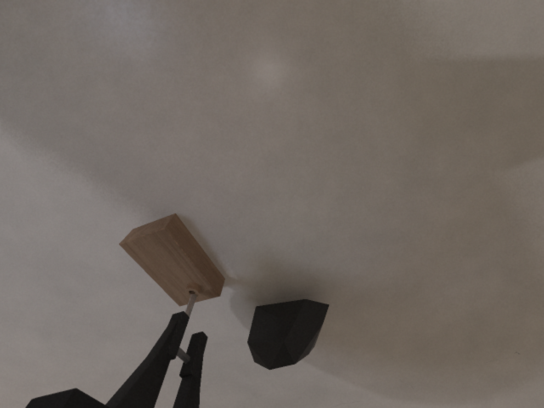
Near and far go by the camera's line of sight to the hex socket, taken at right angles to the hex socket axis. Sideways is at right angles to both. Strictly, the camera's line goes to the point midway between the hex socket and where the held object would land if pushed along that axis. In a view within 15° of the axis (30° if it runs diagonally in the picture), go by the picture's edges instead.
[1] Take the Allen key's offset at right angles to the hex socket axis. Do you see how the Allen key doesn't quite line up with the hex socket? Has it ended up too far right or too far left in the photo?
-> It's ended up too far right.
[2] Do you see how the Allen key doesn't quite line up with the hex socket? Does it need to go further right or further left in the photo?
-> It needs to go further left.
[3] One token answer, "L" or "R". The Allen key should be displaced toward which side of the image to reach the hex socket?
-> L
